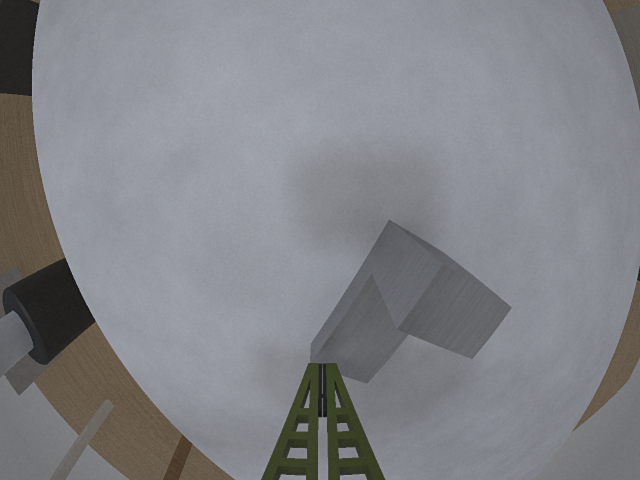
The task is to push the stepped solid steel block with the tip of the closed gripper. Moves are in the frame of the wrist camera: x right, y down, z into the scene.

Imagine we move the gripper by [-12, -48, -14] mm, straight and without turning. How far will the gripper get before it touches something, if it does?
All the way

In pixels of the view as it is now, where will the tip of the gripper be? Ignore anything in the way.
[292, 269]

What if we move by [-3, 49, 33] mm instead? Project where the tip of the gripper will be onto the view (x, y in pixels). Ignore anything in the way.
[317, 407]
